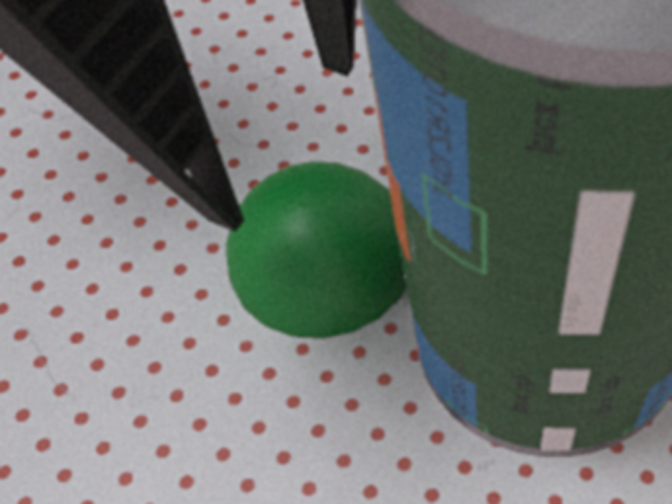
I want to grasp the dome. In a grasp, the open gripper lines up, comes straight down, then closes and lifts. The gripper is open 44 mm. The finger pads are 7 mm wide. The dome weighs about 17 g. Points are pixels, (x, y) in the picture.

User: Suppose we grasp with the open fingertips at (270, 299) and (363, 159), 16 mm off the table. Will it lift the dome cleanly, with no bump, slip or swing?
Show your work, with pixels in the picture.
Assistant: Way in: clear.
The fingers overlap it by 8 mm from their tips.
They meet a corner or a slope.
That's too steep for friction to hold.
Answer: No.
